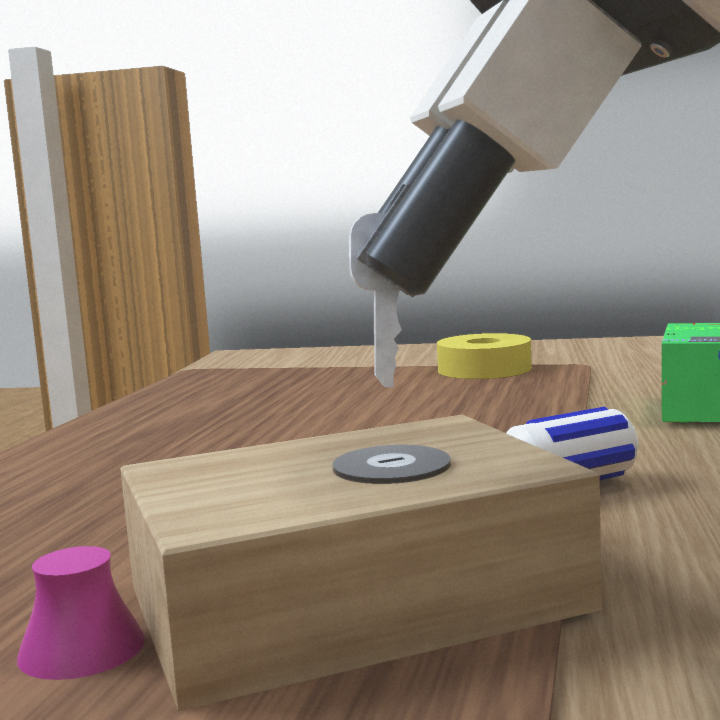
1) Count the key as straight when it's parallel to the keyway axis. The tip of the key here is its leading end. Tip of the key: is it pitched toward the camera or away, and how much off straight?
Toward, 7°
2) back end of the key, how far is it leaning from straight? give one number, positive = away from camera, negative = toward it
+7°
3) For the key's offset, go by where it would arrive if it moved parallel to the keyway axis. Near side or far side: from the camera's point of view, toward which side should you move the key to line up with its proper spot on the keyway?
Far side
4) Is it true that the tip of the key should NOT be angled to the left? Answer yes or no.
yes
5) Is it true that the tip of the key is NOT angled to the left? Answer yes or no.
no
